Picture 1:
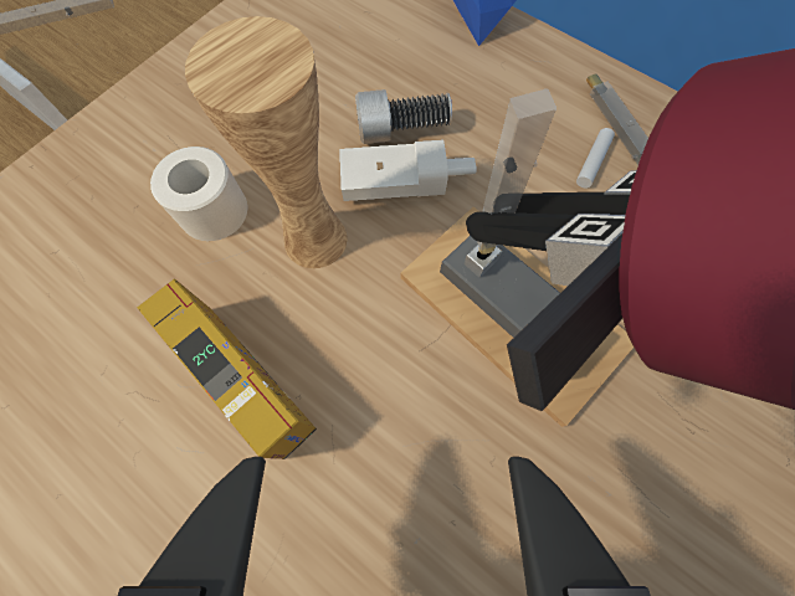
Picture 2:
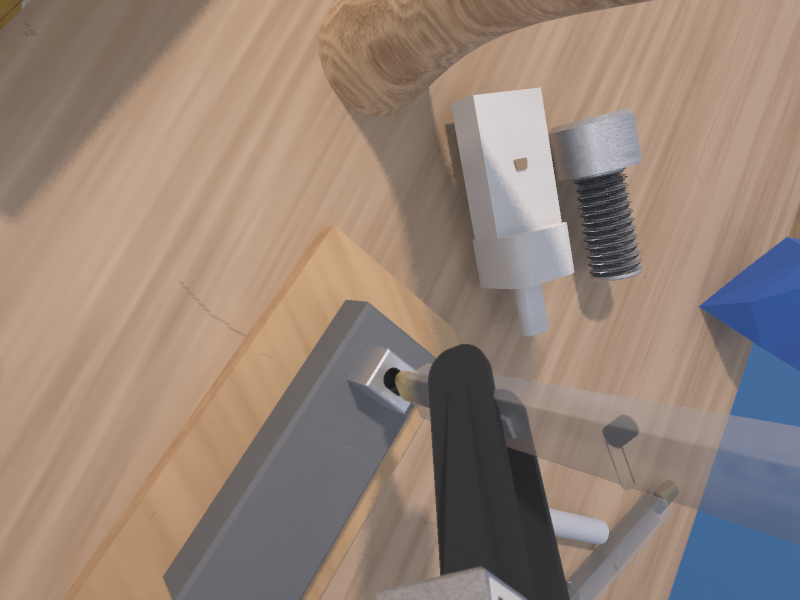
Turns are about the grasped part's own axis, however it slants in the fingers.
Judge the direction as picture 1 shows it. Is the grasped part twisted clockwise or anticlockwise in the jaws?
clockwise
